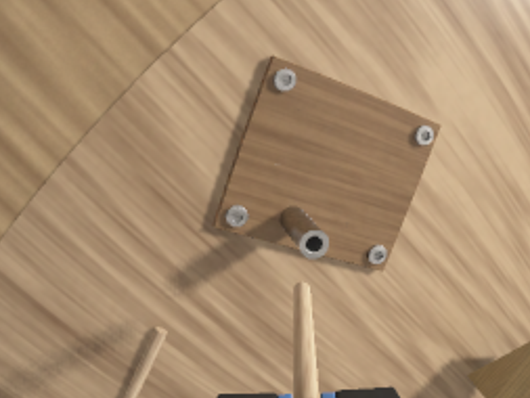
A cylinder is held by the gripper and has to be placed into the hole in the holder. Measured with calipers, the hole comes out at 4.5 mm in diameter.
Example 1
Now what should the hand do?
Tilt the cylinder's rear end 14° to the right and 3° toward the bottom of the picture, pivoting on its leading end. Move the cylinder 6.5 mm to the right and 7.5 mm toward the top of the picture. Then guide it straight in.
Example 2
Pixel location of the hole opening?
[314, 244]
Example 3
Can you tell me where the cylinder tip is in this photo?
[301, 289]
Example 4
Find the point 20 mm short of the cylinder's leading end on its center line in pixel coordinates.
[303, 326]
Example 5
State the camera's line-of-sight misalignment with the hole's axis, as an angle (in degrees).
26
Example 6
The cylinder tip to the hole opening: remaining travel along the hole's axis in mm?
10.4 mm
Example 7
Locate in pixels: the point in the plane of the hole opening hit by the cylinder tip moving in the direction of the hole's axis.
[291, 273]
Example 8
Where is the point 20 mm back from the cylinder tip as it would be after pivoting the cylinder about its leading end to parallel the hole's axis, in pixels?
[326, 328]
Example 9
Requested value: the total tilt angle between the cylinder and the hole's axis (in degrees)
15
